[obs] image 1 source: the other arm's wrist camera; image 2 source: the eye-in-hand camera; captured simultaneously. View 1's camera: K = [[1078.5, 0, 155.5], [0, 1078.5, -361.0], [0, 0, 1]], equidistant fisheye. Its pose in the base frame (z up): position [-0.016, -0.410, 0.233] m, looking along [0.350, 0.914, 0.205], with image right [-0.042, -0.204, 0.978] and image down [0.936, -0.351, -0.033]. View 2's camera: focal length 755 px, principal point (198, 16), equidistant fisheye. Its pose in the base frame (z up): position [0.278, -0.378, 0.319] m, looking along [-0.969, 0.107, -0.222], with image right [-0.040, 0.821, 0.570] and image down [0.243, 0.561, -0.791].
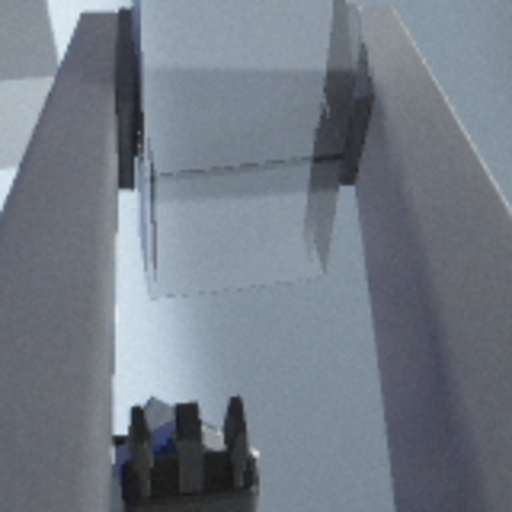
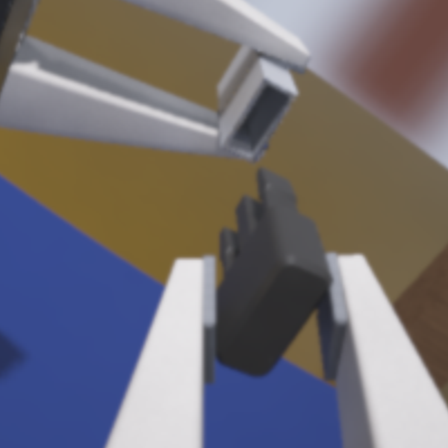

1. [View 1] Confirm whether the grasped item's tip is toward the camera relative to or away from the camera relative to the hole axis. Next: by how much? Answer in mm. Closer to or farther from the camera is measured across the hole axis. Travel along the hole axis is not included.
Toward, 2.2 mm
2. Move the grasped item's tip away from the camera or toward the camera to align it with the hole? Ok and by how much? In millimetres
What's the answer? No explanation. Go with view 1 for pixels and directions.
Away, 2.2 mm
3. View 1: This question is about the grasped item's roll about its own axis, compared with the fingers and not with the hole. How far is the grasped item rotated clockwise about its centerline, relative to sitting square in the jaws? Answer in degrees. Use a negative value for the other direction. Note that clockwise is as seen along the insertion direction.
29
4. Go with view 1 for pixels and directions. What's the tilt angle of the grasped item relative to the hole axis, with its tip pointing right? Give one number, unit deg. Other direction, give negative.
-1
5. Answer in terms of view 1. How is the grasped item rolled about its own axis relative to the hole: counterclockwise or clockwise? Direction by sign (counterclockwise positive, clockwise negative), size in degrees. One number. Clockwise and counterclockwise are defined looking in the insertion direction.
2
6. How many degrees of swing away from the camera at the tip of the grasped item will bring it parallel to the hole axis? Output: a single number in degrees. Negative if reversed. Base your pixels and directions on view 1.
0
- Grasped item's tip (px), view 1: (188, 419)
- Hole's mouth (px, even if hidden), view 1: (231, 260)
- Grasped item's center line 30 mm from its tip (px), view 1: (189, 491)
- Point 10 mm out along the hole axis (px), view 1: (228, 302)
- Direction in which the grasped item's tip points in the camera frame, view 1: [-0.03, -0.93, -0.37]
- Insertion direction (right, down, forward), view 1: [-0.01, -0.93, -0.36]
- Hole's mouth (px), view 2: (259, 121)
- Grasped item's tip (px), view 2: (254, 207)
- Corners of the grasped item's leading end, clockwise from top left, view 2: (260, 166), (289, 180), (248, 246), (219, 233)
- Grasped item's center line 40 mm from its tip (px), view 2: (272, 314)
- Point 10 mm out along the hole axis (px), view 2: (261, 135)
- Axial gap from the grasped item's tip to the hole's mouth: 41.8 mm
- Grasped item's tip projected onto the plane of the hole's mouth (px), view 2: (244, 136)
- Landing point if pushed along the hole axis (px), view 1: (191, 273)
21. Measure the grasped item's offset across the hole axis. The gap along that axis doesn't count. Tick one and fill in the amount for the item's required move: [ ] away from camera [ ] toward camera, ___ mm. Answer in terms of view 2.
Toward camera, 3.2 mm
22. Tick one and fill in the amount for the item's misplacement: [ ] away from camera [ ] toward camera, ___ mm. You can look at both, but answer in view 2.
Away from camera, 3.2 mm
